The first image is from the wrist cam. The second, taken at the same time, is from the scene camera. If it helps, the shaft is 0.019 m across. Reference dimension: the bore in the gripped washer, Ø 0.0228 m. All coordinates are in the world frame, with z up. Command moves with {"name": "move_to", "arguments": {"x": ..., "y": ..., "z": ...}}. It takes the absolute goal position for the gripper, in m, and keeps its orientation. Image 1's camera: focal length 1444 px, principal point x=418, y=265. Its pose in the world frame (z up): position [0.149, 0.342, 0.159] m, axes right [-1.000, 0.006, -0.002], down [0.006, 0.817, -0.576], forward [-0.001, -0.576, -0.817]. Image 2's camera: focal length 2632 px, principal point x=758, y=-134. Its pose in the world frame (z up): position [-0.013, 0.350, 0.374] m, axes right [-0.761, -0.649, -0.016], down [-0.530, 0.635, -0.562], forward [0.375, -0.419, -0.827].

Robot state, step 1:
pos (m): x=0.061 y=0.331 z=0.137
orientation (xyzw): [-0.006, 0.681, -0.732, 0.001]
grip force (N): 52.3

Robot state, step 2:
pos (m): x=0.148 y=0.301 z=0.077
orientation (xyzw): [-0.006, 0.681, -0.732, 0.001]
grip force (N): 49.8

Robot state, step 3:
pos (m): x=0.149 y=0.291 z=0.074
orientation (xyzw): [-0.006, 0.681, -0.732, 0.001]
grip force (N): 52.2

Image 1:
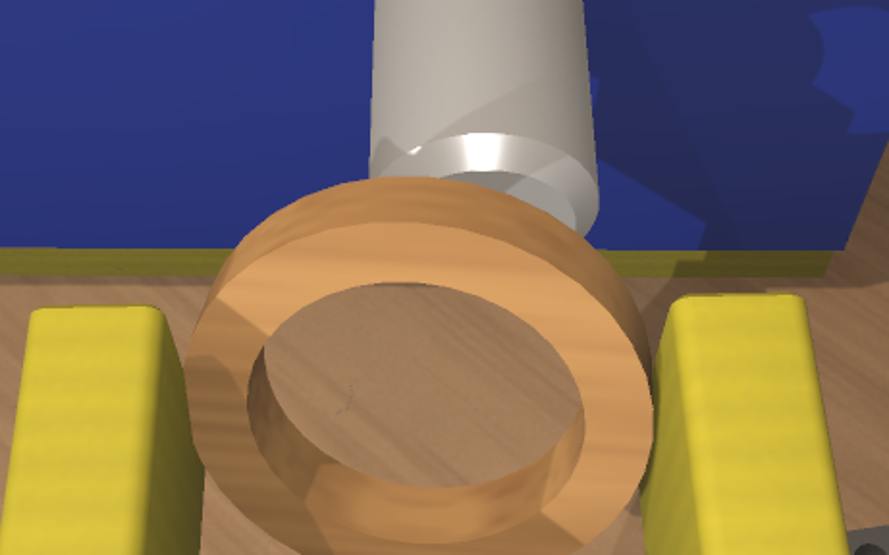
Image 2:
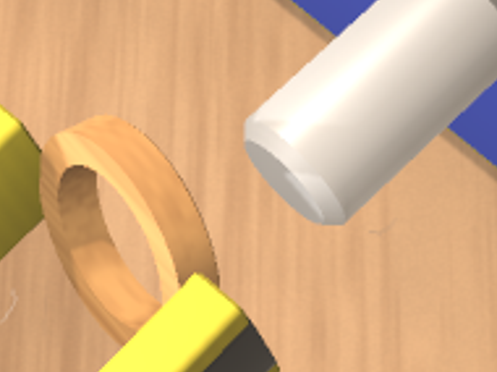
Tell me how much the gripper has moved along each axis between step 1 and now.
x=0.088 y=-0.040 z=-0.063
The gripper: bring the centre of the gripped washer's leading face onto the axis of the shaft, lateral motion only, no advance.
{"name": "move_to", "arguments": {"x": 0.144, "y": 0.291, "z": 0.067}}
